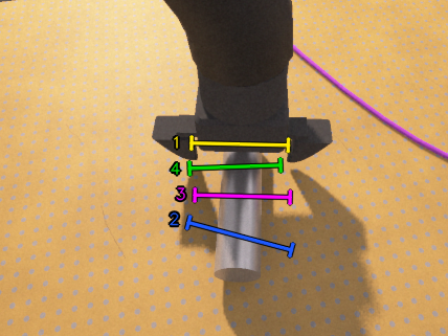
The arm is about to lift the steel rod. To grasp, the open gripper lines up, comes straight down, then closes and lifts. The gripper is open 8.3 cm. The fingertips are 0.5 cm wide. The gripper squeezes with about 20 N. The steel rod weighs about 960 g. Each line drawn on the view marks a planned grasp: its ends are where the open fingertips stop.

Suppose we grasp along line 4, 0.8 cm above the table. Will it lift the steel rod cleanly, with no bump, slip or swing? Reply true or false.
false
